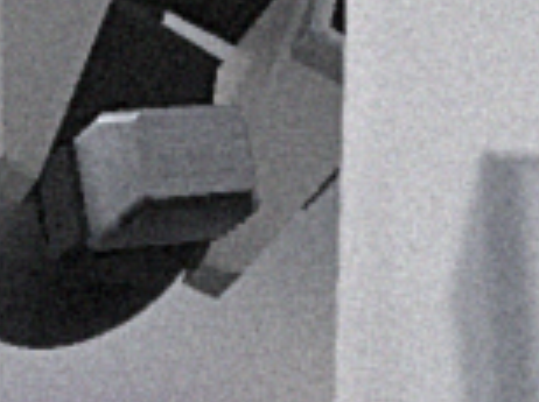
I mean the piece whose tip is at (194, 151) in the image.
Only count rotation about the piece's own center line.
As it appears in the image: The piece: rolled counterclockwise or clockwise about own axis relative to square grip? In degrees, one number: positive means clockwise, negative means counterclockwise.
-32
